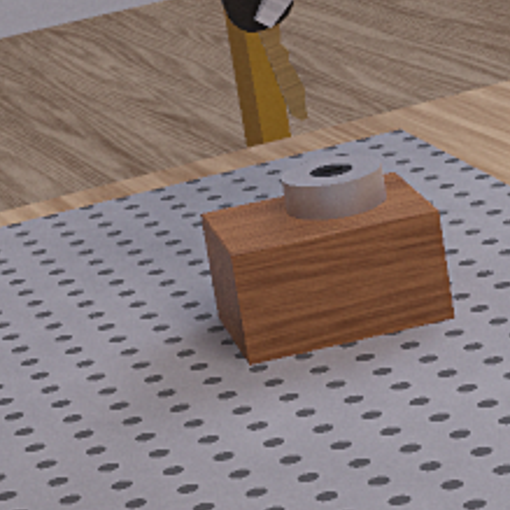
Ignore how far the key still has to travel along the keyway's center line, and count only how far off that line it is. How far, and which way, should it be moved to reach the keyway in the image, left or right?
5 mm right

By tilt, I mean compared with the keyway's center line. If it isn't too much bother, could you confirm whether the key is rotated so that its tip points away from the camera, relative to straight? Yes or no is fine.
Yes

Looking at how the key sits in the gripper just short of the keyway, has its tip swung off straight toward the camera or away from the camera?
Its tip has swung 8.6° away from the camera.

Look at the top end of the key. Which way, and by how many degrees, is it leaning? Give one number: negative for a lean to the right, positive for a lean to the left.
+11.0°

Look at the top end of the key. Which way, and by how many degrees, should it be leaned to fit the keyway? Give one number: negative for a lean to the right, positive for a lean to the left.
-11.0°
